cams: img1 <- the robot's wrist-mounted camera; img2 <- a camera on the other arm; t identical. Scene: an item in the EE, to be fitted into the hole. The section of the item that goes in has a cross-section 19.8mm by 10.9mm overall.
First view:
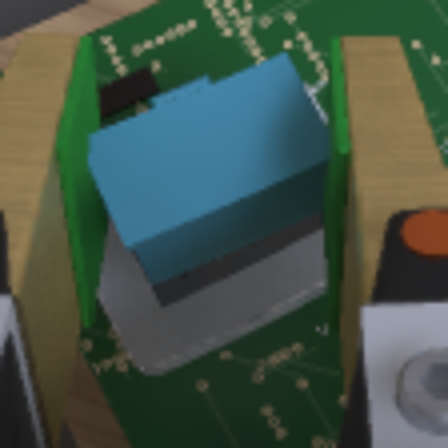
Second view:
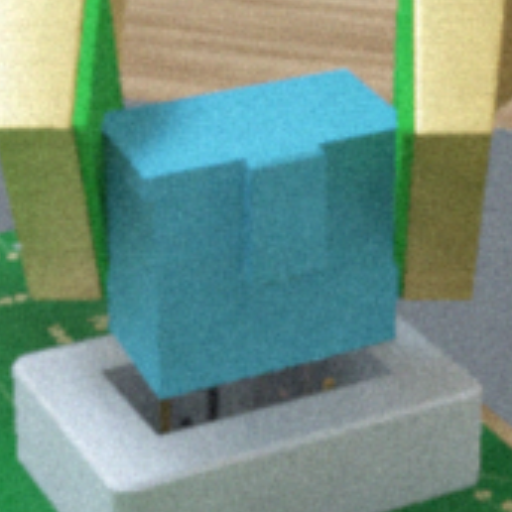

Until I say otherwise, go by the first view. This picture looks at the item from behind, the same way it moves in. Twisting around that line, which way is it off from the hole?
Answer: Clockwise.
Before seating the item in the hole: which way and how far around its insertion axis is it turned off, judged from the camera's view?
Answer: clockwise 2°
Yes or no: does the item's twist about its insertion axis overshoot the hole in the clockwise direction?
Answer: Yes
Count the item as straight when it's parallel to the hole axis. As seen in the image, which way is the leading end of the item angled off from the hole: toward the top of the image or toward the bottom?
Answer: bottom
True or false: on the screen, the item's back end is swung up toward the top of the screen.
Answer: True
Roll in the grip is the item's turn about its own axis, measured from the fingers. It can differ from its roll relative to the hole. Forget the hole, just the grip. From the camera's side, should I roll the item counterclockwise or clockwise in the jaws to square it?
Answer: clockwise
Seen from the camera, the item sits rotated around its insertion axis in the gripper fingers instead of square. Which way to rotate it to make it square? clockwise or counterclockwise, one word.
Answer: clockwise
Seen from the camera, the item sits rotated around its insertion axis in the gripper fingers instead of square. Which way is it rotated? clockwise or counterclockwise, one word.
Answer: counterclockwise
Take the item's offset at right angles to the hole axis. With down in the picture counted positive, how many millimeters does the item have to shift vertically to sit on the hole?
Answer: 1.0 mm
